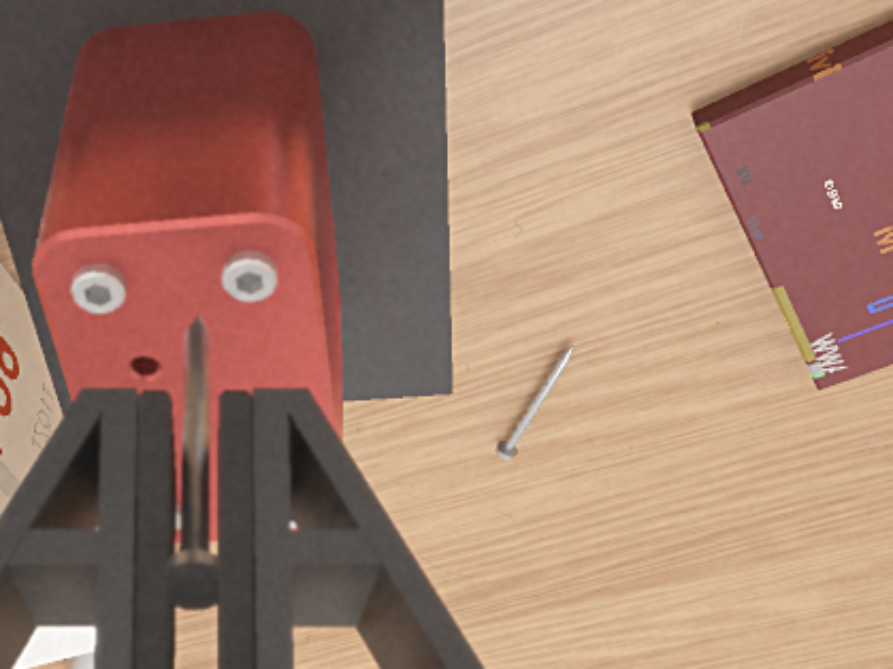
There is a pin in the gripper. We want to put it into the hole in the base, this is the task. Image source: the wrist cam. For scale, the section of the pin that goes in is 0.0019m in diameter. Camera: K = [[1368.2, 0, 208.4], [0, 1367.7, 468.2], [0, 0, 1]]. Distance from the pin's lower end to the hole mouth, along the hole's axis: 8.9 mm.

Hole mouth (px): (144, 369)
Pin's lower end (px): (197, 314)
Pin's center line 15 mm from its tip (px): (196, 438)
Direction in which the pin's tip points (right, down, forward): [0.00, -0.64, 0.77]
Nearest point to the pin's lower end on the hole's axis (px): (135, 442)
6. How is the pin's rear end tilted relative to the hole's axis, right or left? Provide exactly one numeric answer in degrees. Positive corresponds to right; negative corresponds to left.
2
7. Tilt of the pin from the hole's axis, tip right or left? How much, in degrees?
Left, 2 deg
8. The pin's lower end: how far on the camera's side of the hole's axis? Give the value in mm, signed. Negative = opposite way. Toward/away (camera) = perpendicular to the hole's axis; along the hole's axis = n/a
14.8
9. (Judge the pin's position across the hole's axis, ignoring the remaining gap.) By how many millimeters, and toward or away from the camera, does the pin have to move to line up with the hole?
14.8 mm away from the camera.
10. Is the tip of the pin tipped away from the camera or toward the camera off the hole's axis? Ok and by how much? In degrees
Away, 8 deg
